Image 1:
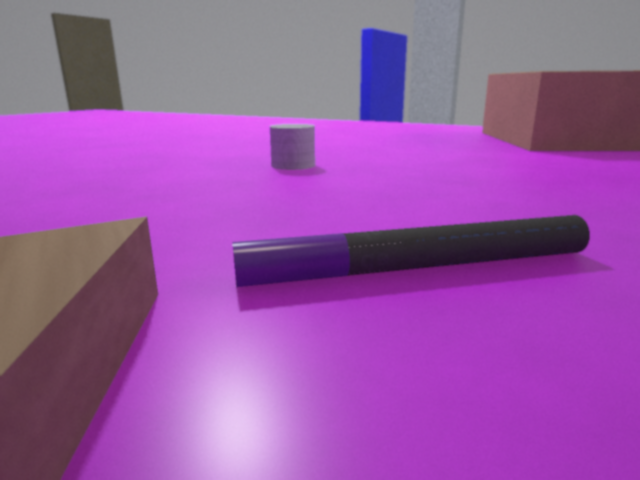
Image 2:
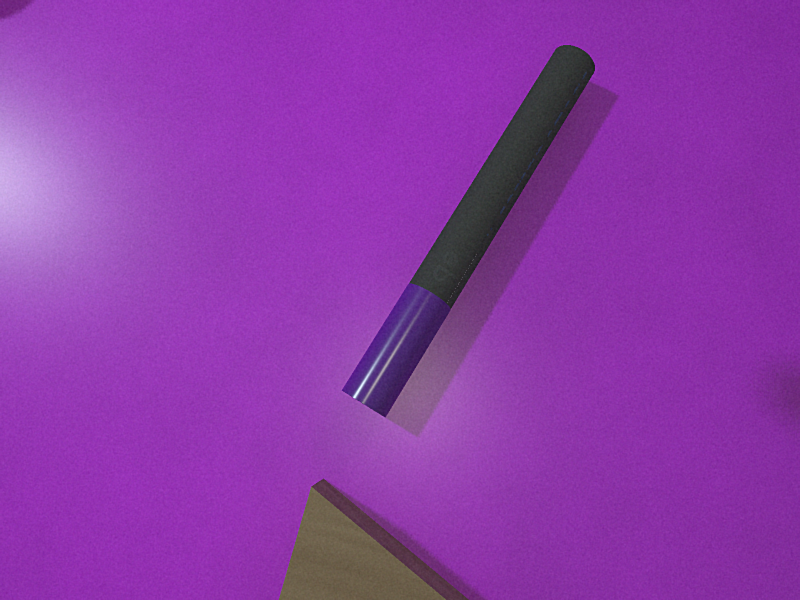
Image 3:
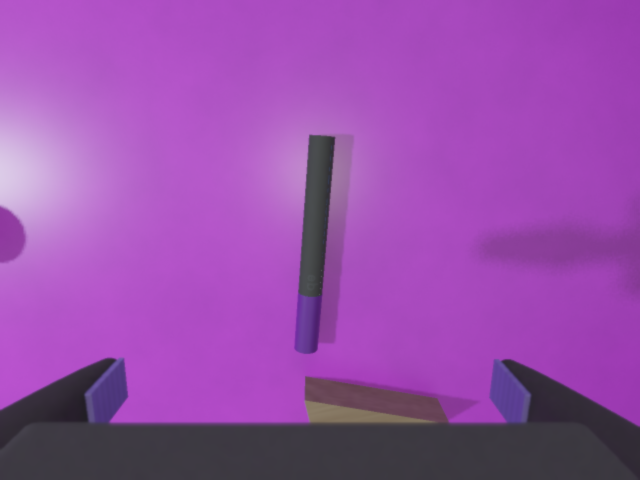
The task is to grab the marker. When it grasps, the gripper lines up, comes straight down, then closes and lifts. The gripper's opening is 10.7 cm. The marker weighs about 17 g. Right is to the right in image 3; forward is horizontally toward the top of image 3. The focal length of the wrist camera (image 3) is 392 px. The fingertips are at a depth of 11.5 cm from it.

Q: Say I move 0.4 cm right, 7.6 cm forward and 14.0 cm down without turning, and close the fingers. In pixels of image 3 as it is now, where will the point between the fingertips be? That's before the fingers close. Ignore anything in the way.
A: (318, 132)

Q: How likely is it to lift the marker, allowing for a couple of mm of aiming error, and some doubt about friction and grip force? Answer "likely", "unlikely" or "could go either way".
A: could go either way

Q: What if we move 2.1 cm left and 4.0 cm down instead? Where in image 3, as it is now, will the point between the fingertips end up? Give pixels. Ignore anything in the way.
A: (257, 321)

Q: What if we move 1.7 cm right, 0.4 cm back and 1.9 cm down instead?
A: (361, 355)
